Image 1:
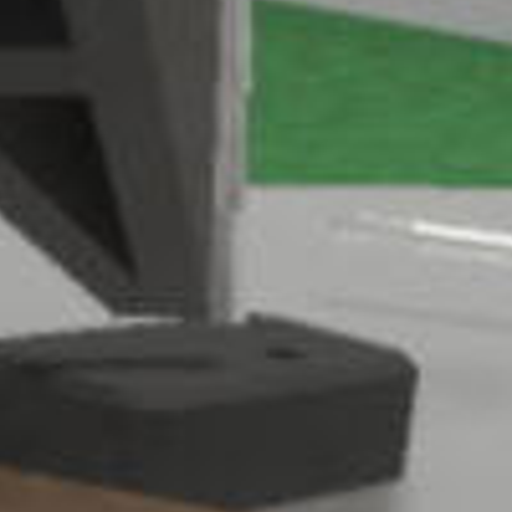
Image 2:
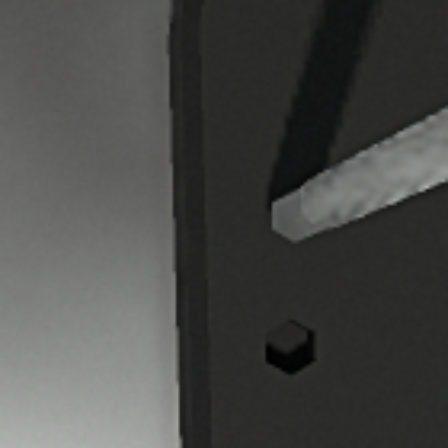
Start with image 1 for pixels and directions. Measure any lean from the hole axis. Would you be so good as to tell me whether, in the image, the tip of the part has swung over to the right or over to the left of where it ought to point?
It has swung 7° over to the right.
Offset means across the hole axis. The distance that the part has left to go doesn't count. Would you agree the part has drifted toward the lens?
Yes
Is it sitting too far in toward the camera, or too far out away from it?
Too far in toward the camera
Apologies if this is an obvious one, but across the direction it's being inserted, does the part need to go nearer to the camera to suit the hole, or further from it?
further
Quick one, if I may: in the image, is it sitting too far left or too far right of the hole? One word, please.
left
